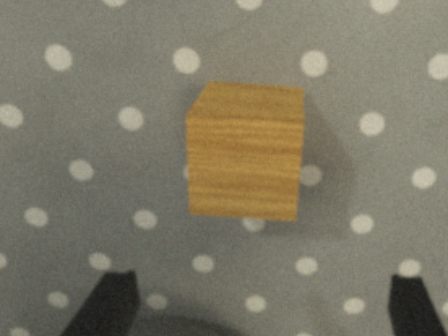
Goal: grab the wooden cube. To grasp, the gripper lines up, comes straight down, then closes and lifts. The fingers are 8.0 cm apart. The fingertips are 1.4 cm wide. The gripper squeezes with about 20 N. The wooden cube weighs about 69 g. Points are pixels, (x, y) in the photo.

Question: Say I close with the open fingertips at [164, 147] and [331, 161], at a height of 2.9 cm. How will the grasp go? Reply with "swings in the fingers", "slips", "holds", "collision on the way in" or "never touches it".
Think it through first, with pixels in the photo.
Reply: Way in: clear.
The fingers overlap it by 1.9 cm from their tips.
Width at the pads: 4.8 cm
Once gripped, the pads press on it head-on.
Weight: about 69 g
Center of mass: [250, 146], 0.2 cm horizontally from the middle of where it's gripped
The pads can hold that.
Answer: holds
